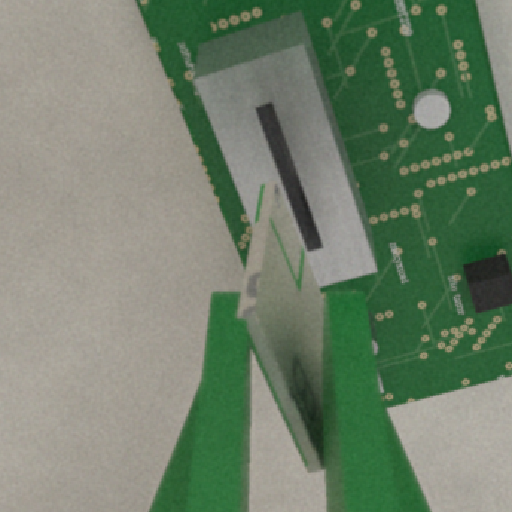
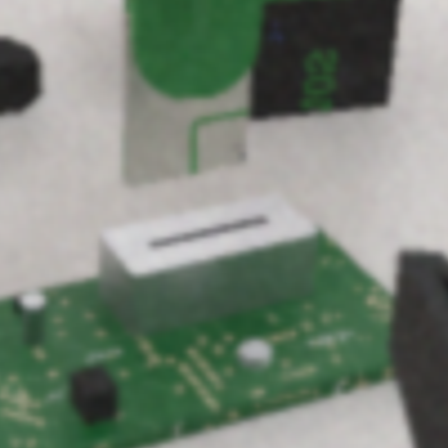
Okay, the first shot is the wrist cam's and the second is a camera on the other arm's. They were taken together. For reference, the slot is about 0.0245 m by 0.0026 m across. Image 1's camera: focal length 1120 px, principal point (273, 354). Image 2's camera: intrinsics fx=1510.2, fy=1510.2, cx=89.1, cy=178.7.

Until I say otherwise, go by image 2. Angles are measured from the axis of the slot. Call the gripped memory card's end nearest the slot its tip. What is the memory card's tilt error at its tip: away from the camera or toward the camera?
The tip is off by 4° toward the camera.

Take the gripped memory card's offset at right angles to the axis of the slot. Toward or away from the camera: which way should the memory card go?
Away from the camera

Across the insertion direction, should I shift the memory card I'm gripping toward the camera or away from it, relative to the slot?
I should shift it away from the camera.

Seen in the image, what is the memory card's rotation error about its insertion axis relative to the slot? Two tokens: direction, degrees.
anticlockwise 2

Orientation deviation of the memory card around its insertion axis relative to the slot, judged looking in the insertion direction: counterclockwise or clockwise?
counterclockwise

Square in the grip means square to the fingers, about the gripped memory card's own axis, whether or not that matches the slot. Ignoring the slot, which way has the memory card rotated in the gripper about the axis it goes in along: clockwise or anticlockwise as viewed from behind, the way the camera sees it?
anticlockwise

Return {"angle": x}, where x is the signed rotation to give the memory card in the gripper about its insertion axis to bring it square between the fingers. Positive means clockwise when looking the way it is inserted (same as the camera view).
{"angle": 20}

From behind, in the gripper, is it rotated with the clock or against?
against

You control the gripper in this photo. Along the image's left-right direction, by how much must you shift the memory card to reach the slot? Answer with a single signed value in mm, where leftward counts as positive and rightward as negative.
-5 mm

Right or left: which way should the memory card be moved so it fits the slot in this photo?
right
